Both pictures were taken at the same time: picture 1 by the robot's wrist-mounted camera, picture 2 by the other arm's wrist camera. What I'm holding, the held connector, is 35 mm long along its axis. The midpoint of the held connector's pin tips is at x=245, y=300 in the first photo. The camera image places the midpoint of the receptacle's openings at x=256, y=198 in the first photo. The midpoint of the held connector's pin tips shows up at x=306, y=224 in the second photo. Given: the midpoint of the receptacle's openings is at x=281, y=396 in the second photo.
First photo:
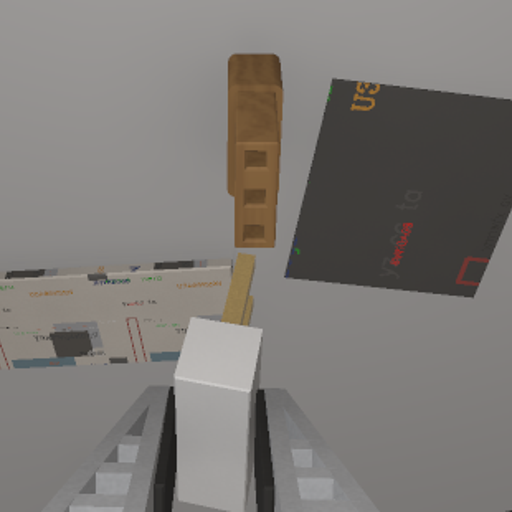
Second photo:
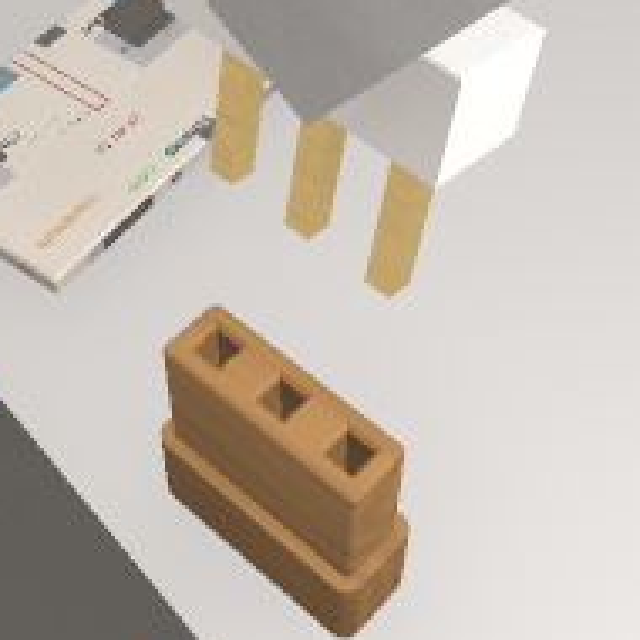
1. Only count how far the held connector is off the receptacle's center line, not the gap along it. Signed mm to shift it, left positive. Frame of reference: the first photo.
-3.1 mm
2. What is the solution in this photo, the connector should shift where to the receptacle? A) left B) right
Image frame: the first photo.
B
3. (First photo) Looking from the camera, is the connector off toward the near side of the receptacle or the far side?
Near side
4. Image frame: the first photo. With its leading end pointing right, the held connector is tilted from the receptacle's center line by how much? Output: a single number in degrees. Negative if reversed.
11
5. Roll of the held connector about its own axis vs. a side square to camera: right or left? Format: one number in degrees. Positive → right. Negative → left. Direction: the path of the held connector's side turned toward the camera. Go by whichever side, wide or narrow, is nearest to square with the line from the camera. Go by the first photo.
-7
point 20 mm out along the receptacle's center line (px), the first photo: x=258, y=256
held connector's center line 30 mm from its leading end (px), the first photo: x=216, y=426
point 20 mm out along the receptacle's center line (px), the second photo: x=279, y=308
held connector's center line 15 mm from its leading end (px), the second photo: x=324, y=121
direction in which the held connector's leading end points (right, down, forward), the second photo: [-0.14, 0.74, 0.66]
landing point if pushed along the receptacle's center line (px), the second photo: x=304, y=386
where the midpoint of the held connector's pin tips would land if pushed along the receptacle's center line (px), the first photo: x=243, y=194
